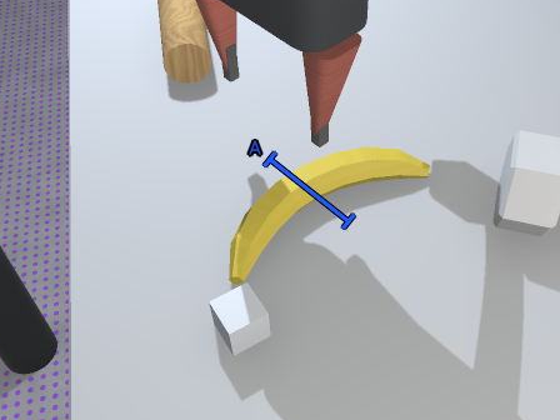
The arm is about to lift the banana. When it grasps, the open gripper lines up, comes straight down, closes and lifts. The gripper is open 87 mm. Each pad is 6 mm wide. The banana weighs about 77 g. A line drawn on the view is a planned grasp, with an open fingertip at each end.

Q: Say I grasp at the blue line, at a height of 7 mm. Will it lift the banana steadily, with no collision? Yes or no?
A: Yes
